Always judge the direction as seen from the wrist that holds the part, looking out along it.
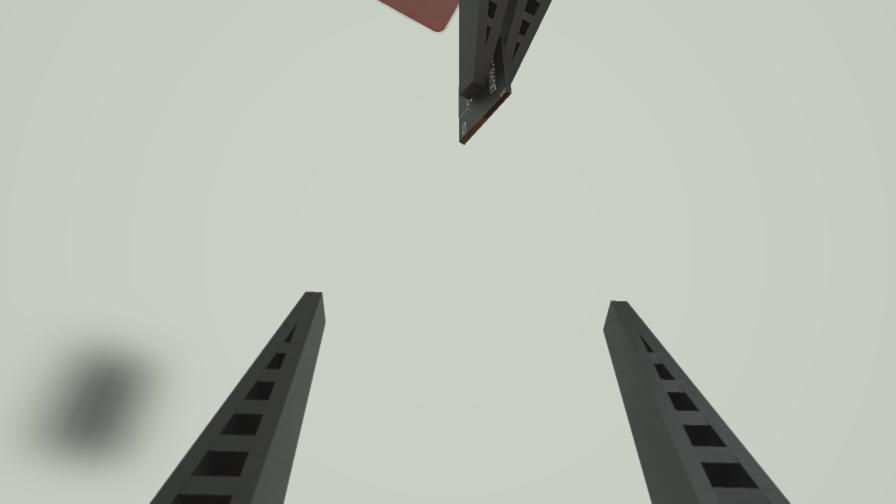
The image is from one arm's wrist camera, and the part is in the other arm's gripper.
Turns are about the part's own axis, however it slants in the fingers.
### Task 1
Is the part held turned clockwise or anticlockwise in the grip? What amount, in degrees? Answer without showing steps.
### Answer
Anticlockwise, 6 degrees
